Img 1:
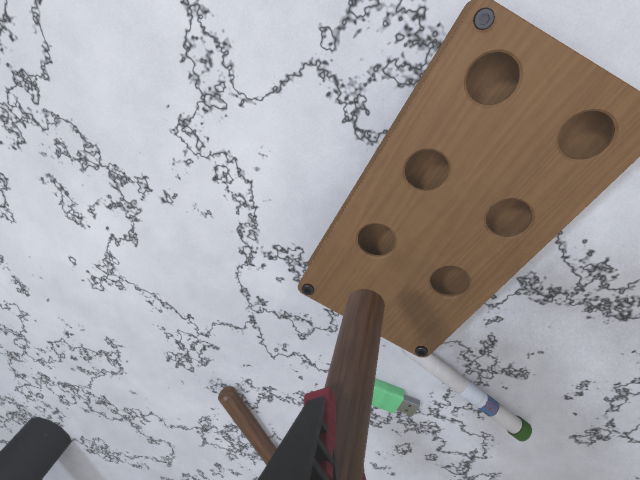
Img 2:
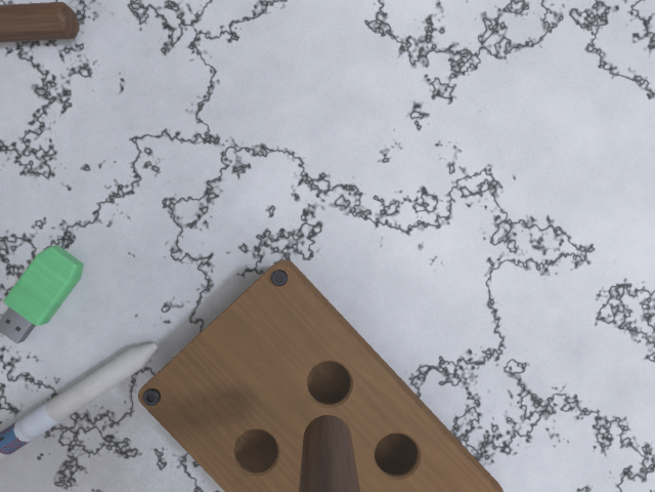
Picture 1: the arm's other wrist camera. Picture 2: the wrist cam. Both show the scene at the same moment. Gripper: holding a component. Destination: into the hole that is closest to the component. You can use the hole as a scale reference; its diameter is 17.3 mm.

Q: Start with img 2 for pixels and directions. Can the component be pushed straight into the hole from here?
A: Yes. It's lined up and straight, so slide it straight in.
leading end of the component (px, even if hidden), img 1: (366, 300)
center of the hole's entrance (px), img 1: (376, 241)
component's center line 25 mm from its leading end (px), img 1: (356, 350)
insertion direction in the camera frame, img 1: [0.22, -0.50, 0.84]
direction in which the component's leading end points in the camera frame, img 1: [0.22, -0.50, 0.84]
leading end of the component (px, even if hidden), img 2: (327, 435)
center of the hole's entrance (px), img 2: (328, 383)
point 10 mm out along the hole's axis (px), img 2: (329, 393)
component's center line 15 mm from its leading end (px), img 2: (328, 464)
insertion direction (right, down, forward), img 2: [-0.01, -0.02, 1.00]
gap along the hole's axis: 41 mm
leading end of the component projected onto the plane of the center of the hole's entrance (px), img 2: (326, 384)
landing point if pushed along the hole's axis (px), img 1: (377, 243)
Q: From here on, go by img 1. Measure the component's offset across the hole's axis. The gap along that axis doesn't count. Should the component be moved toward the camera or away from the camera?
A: toward the camera
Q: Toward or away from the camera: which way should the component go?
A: Toward the camera
